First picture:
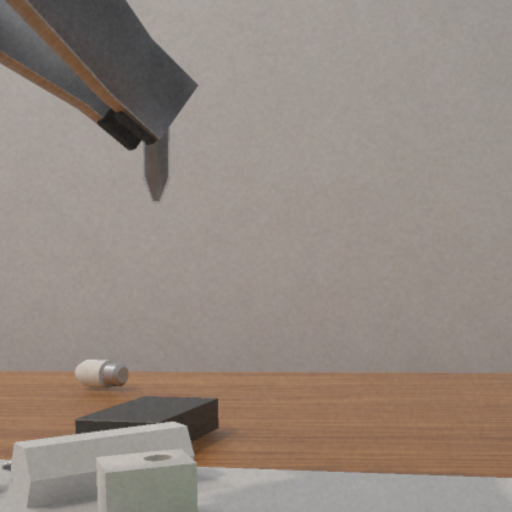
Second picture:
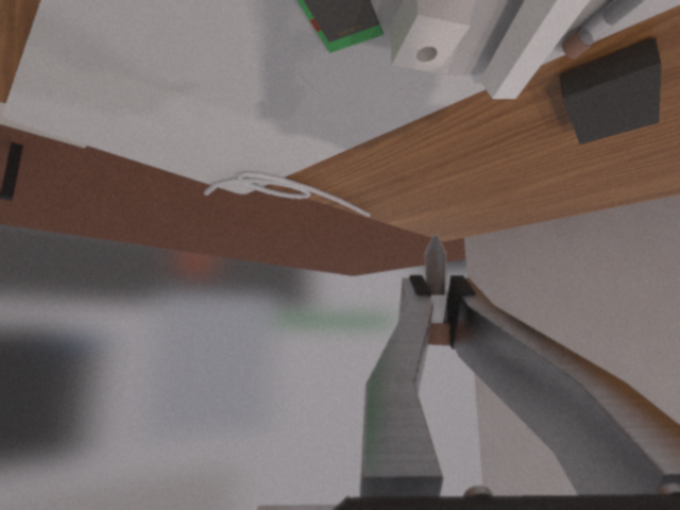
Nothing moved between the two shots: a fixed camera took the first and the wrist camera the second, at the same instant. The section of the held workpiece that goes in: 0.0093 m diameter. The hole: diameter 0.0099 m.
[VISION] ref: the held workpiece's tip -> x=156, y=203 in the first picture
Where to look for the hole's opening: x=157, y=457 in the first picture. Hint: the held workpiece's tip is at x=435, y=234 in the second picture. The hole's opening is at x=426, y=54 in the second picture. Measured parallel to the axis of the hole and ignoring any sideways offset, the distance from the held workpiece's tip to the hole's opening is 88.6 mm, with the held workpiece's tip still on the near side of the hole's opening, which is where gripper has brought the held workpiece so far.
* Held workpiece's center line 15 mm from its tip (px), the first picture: x=156, y=159
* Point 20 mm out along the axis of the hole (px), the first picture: x=156, y=401
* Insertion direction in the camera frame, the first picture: [0.01, 1.00, 0.08]
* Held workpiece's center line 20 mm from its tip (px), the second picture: x=435, y=281
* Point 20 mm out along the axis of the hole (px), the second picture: x=428, y=91
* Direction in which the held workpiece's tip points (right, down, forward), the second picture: [0.05, -0.98, 0.20]
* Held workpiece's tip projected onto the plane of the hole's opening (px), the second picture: x=425, y=57
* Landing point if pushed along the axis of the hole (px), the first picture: x=163, y=457
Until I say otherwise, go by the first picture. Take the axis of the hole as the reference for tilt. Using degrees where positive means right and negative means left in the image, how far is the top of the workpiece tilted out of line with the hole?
1.9°
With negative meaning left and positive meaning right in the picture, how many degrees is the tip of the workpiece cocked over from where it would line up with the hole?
-1.9°
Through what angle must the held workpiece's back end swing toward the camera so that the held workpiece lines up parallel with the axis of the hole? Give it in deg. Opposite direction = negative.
-2.4
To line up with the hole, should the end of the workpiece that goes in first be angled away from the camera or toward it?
toward
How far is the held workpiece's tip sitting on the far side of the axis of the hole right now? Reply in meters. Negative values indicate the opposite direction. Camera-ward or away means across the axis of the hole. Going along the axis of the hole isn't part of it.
0.0007
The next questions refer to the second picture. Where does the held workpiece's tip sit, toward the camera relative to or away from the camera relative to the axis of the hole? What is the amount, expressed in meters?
Away, 0.0019 m
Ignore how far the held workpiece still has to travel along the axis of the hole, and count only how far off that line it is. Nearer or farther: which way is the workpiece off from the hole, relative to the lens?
Farther
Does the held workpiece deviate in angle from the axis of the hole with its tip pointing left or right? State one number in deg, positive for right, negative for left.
3.1
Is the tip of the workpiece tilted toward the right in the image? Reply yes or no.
yes
